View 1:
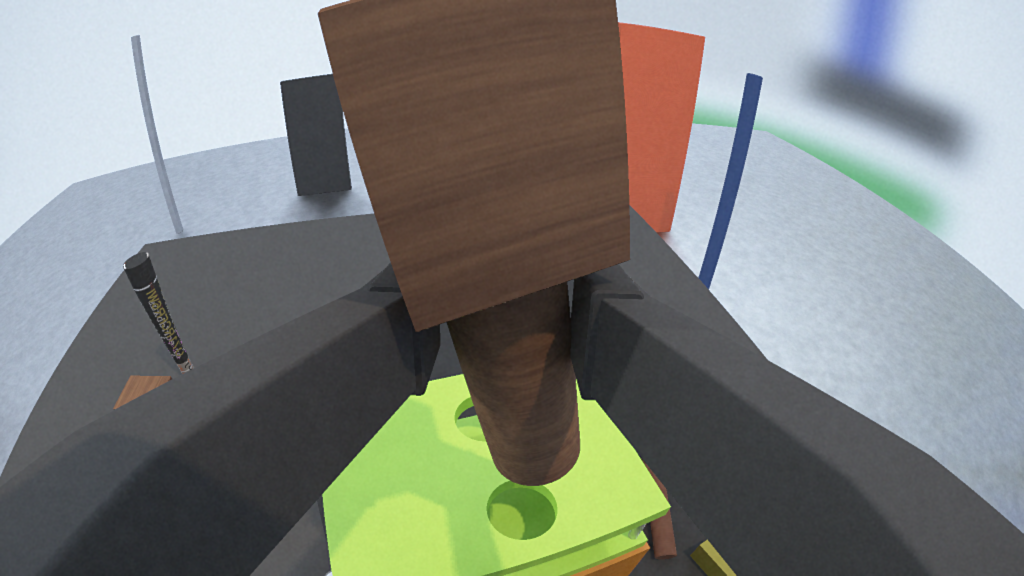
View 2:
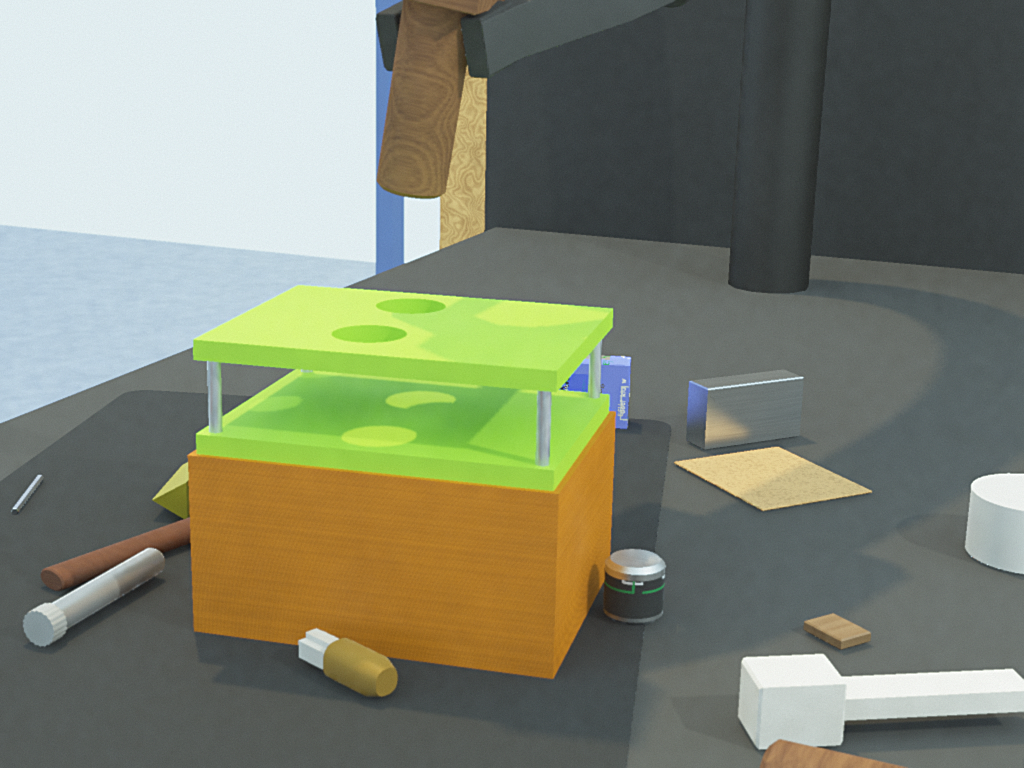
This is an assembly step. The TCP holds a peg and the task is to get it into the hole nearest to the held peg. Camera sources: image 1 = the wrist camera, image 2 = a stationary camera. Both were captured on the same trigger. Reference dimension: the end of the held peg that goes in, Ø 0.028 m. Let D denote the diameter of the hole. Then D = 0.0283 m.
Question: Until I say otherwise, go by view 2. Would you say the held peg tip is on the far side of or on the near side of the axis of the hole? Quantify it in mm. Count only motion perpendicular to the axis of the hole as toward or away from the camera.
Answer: Far side, 3.2 mm
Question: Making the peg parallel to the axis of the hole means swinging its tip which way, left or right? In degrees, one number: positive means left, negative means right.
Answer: -9
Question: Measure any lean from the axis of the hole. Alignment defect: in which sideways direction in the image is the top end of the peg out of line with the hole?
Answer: Right
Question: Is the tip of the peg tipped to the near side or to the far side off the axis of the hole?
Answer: Far side
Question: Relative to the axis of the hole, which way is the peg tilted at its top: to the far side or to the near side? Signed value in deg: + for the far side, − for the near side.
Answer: -6
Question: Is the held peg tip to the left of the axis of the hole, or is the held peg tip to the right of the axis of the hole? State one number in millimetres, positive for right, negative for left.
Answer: -0.4
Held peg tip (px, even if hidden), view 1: (536, 450)
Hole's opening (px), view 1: (522, 508)
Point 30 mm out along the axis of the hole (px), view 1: (526, 470)
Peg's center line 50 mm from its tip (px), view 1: (512, 335)
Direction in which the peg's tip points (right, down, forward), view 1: [0.15, 0.80, 0.58]
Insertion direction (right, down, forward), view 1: [-0.03, 0.81, 0.58]
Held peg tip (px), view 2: (410, 190)
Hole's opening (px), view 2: (410, 305)
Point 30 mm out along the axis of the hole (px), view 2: (411, 232)
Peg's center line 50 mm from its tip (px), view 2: (430, 65)
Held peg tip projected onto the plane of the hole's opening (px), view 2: (409, 304)
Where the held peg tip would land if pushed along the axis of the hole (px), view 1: (527, 513)
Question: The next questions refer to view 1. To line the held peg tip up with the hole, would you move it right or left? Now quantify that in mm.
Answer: Left, 2.5 mm
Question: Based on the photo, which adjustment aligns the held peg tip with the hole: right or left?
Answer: Left
